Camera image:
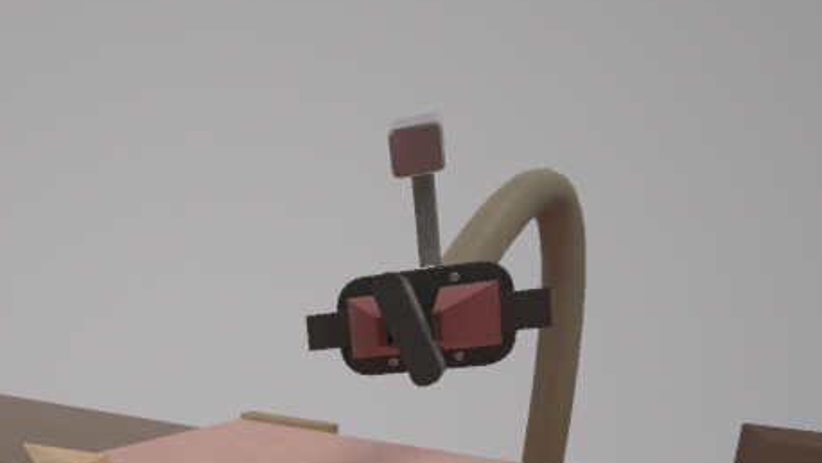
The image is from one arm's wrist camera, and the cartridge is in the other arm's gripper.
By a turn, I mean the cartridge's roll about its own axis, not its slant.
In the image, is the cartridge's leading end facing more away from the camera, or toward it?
toward
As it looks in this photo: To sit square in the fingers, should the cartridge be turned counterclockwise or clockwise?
clockwise
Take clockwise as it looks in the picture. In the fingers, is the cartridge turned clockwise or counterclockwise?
counterclockwise
